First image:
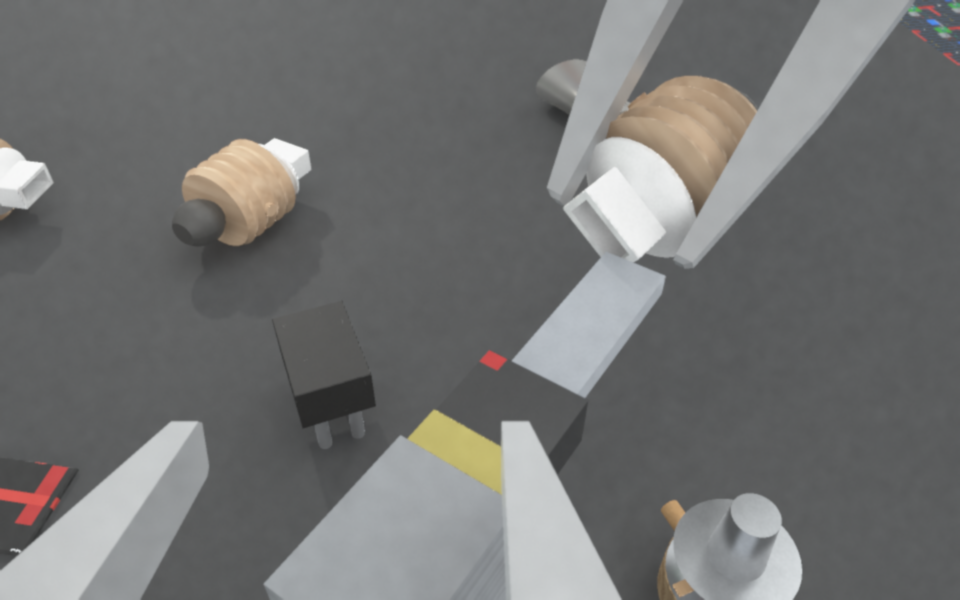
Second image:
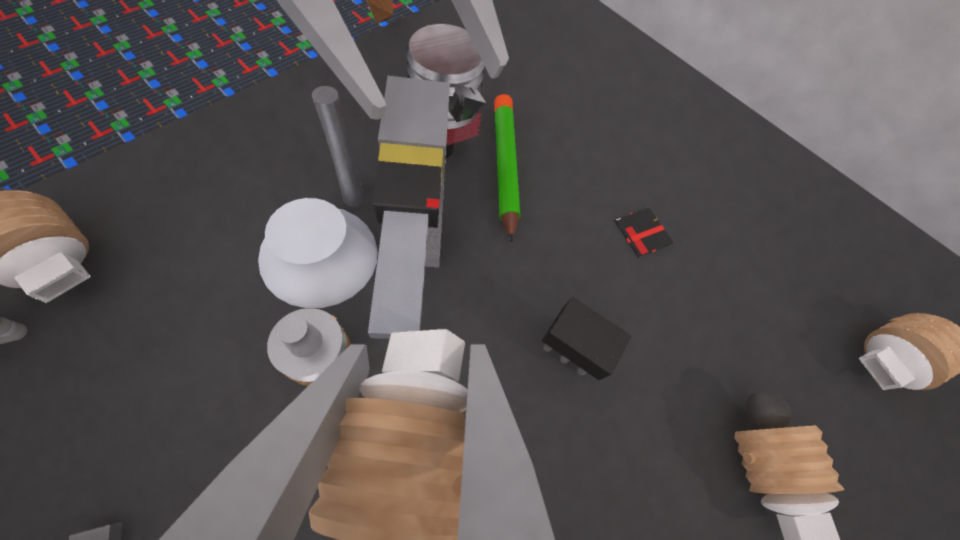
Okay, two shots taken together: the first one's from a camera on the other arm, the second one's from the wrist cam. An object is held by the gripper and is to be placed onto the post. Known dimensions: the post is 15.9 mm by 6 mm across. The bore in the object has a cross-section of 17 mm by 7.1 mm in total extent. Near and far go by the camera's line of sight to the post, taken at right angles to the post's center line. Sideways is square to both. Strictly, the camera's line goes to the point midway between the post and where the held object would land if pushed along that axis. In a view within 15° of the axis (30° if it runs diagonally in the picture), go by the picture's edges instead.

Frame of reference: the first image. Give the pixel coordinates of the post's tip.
[633, 272]
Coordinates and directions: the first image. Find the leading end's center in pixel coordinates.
[599, 232]
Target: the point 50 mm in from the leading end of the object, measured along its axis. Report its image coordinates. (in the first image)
[703, 144]
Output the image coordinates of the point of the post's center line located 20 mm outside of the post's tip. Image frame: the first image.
[667, 230]
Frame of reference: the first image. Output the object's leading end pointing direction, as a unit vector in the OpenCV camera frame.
[-0.66, 0.54, -0.52]
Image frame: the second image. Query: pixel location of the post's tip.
[394, 336]
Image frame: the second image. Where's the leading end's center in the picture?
[428, 337]
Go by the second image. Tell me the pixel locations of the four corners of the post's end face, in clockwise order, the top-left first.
[367, 332], [418, 335], [419, 340], [370, 338]
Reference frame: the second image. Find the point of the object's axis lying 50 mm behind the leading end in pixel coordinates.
[390, 523]
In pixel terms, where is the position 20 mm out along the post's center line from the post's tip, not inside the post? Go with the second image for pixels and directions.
[387, 400]
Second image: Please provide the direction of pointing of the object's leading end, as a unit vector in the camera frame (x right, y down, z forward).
[0.13, -0.88, 0.45]
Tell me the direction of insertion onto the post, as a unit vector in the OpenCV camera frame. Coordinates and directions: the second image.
[0.01, -0.91, 0.41]
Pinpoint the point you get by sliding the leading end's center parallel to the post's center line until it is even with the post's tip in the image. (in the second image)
[428, 332]
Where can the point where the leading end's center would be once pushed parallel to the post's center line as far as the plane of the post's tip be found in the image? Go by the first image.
[596, 236]
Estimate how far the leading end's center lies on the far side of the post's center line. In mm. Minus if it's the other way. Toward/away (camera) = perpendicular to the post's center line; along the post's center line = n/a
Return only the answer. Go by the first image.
-1.6
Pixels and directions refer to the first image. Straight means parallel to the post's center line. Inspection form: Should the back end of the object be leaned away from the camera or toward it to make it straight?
The back end should be leaned 5° away from the camera.
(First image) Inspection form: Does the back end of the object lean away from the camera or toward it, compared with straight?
The back end leans 5° toward the camera.
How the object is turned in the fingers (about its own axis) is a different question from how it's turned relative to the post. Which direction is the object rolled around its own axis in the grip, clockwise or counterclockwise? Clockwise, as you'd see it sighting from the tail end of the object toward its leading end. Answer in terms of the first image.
counterclockwise
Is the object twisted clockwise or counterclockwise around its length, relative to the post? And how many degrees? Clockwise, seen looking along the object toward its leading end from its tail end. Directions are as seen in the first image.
counterclockwise, 35°
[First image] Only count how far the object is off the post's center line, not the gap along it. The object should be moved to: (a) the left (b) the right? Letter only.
b
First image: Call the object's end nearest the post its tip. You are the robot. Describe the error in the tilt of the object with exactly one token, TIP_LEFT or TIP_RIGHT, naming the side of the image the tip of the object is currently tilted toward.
TIP_LEFT
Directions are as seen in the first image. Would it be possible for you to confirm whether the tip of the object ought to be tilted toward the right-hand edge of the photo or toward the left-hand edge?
It ought to be tilted toward the right-hand edge.
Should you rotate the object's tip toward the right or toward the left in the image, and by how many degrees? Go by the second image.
Toward the left, 7°
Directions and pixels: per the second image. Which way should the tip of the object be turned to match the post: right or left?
Left
